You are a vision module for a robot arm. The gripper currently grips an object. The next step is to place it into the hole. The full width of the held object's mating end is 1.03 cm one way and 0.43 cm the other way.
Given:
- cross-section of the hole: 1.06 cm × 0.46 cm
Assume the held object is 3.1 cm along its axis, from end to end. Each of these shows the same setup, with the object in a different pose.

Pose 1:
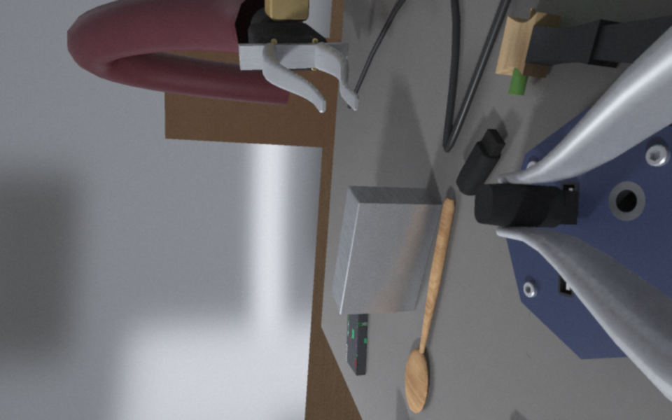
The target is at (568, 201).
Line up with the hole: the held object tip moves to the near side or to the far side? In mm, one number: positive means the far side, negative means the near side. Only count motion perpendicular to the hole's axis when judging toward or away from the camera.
3.4
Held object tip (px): (572, 207)

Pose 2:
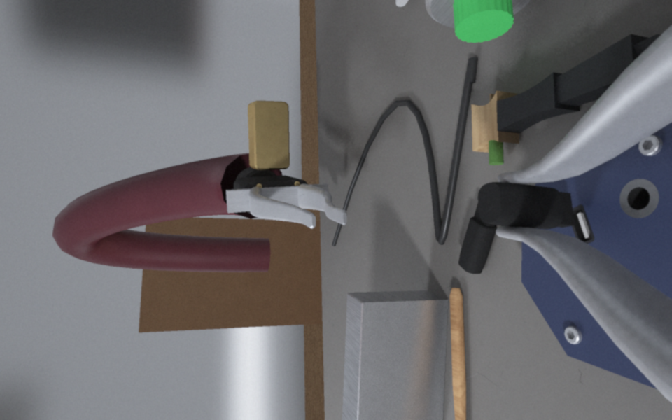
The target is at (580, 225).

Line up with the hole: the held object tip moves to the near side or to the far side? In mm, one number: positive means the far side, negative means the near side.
-1.9
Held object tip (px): (567, 210)

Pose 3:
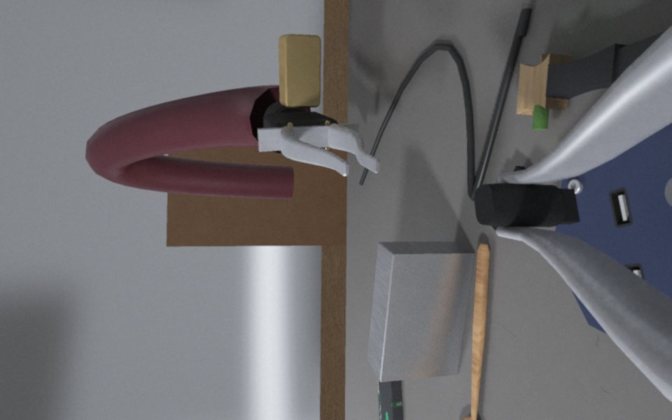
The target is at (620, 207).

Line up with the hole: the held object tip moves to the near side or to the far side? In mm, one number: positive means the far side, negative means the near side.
-0.1
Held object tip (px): (572, 206)

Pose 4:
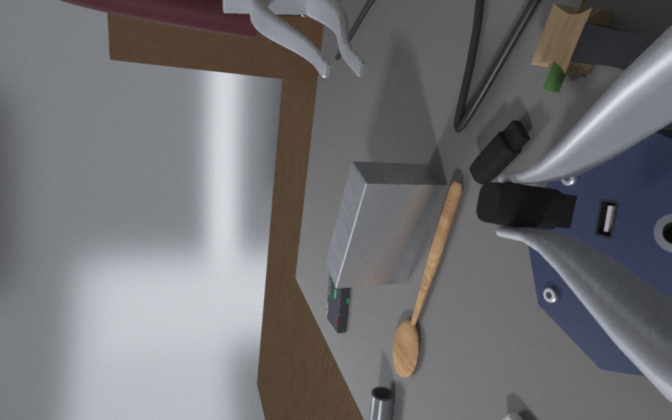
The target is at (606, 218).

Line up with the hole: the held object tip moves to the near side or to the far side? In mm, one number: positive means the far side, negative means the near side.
-3.4
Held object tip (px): (568, 211)

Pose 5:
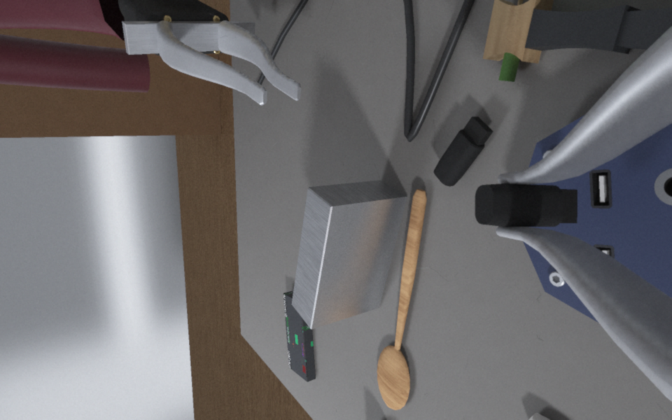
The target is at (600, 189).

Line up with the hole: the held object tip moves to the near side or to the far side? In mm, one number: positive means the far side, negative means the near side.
-3.7
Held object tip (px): (572, 206)

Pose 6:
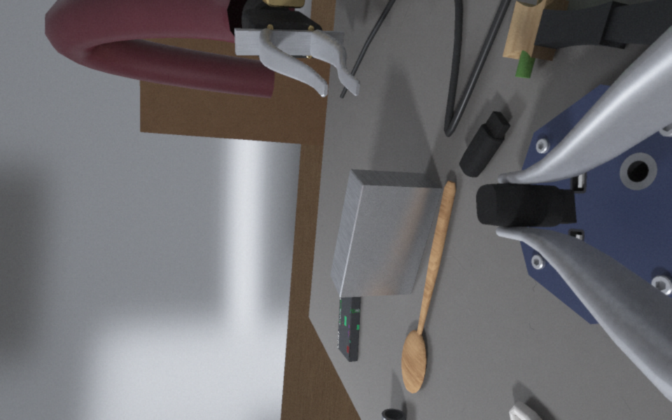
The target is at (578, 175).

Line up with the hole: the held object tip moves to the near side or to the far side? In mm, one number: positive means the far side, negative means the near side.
6.8
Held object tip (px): (570, 207)

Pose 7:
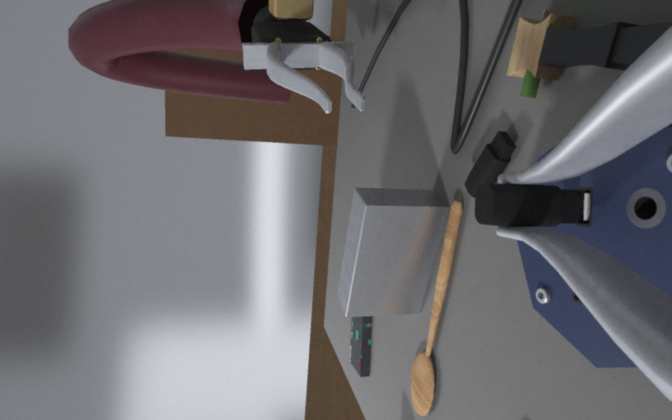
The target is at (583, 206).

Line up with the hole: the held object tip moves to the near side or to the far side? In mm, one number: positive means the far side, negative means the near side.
0.0
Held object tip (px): (572, 206)

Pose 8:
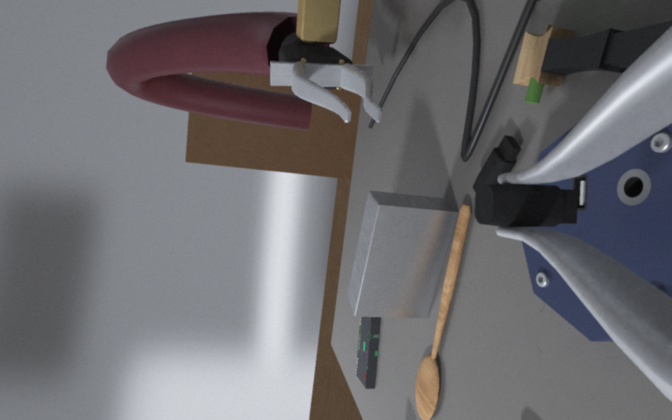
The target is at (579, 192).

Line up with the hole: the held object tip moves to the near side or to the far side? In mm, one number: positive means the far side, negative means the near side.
10.8
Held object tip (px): (572, 206)
